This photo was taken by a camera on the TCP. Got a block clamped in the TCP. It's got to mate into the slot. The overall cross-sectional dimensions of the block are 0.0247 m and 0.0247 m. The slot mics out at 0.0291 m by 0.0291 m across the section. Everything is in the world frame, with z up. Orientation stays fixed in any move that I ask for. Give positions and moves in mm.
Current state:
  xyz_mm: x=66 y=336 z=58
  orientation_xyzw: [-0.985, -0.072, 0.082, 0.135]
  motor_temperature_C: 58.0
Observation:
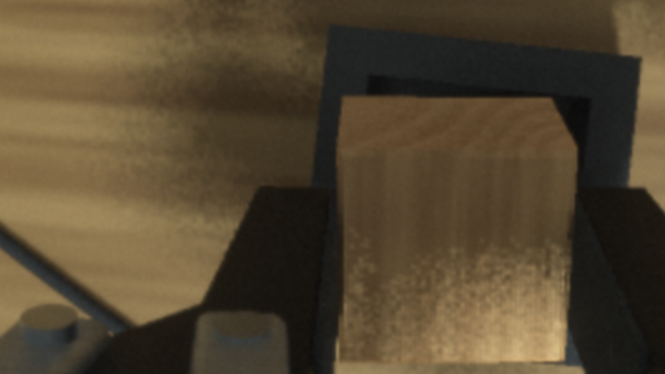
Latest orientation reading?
[-0.985, -0.072, 0.082, 0.135]
